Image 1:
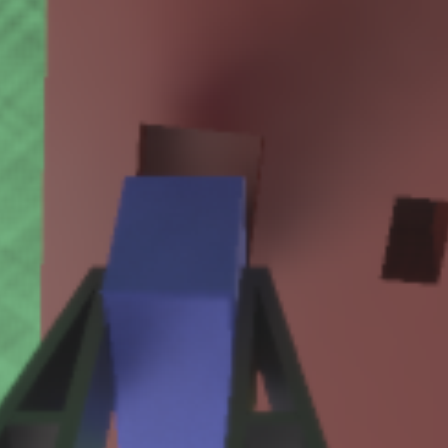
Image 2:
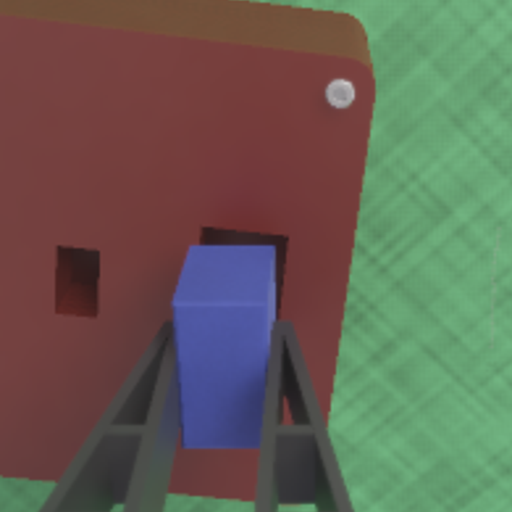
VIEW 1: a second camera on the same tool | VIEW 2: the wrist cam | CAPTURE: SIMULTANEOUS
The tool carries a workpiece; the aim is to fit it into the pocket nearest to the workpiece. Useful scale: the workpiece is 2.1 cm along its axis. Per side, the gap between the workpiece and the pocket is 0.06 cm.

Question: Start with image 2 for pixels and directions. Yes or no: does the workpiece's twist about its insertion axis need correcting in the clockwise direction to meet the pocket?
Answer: Yes
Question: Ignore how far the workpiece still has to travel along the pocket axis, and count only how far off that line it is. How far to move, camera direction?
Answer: 1.0 mm away from the camera.
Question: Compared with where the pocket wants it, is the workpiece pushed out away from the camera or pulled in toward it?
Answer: Pulled in
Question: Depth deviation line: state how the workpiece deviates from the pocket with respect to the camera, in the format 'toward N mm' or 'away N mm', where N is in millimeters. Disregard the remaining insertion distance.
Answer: toward 1.0 mm
